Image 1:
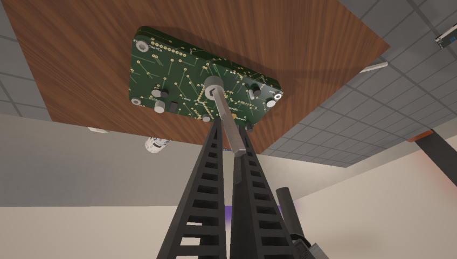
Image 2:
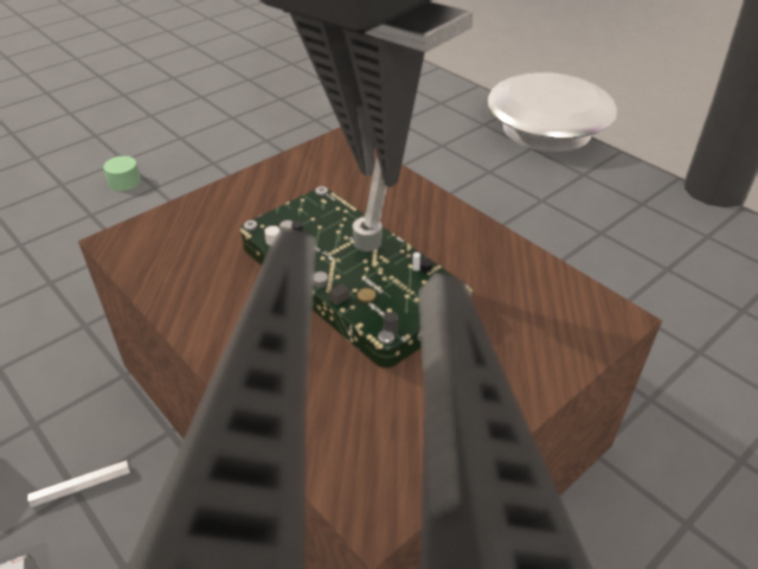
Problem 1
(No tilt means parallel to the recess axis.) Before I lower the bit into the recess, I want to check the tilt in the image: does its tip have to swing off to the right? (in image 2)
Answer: Yes
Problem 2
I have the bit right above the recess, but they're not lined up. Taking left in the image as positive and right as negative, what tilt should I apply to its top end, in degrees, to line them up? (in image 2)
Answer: 8.9°
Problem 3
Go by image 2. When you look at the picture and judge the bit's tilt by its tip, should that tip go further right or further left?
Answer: The tip should go further right.
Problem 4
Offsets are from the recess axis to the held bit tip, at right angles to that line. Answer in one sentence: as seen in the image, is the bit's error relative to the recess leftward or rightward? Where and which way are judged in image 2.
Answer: Its error is rightward.
